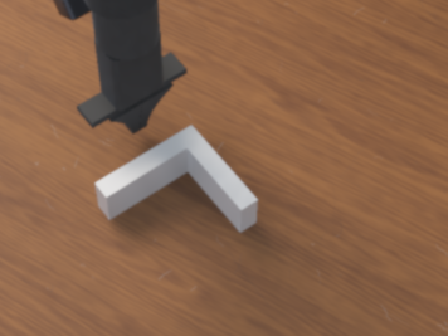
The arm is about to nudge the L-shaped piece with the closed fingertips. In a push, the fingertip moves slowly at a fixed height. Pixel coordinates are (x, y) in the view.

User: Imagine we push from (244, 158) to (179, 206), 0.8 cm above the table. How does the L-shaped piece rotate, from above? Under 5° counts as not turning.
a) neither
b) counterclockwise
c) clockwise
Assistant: c

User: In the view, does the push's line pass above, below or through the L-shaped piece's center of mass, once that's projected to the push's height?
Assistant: Below it

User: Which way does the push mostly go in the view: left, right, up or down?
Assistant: left
